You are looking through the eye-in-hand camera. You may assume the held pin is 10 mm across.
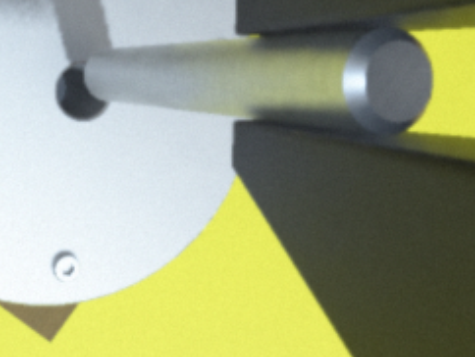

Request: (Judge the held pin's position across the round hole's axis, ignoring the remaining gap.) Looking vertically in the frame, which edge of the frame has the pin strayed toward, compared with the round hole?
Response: The top edge
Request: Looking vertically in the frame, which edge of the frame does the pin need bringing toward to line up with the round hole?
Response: The bottom edge
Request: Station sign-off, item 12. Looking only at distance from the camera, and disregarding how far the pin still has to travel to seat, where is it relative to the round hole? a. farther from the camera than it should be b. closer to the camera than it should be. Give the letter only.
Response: a
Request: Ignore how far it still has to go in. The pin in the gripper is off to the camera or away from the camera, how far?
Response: Away from the camera, 1.9 mm.
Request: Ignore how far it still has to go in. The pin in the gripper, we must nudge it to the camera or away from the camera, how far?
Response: To the camera, 1.9 mm.
